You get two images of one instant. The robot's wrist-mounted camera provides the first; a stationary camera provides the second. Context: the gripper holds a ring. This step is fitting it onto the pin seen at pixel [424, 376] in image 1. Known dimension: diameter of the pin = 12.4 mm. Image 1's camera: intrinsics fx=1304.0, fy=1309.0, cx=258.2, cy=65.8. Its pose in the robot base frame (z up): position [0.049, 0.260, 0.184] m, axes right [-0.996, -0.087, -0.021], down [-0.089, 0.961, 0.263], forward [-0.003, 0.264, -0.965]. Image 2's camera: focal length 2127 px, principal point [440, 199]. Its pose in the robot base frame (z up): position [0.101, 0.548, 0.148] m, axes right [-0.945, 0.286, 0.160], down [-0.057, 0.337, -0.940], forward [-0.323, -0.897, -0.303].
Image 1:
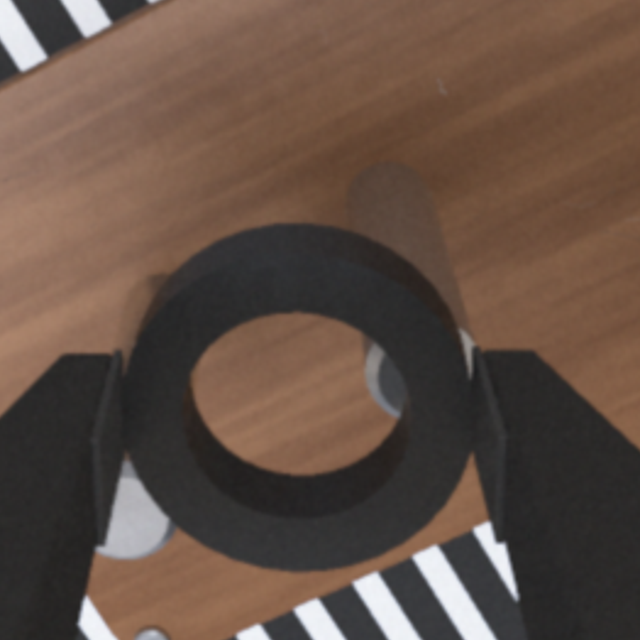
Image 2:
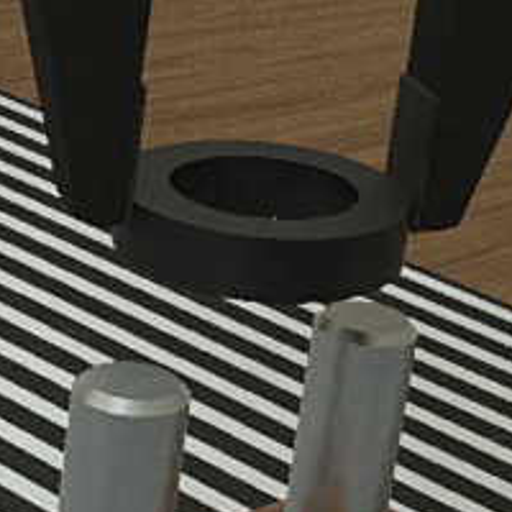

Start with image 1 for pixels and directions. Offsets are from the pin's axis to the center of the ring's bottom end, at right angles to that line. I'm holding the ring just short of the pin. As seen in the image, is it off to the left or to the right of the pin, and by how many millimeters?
To the left, 12.9 mm
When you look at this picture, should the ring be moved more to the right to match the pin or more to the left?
right
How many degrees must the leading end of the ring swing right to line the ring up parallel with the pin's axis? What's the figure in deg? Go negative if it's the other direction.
-2
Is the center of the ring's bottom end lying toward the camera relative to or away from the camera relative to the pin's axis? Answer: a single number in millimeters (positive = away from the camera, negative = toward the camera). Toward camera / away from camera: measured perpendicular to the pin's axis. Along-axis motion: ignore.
-5.0
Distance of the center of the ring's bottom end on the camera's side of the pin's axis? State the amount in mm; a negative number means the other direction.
5.0
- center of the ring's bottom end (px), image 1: [298, 378]
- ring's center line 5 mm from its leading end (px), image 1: [297, 404]
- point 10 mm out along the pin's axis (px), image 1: [434, 426]
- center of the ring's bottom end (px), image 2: [258, 249]
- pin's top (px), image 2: [367, 316]
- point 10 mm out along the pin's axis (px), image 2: [380, 237]
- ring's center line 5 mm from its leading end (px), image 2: [262, 208]
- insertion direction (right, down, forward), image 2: [-0.16, 0.94, 0.30]
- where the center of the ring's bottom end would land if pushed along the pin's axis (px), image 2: [250, 304]
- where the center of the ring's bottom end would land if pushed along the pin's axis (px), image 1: [298, 346]
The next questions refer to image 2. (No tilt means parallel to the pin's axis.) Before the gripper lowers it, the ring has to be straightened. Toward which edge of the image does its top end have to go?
Right
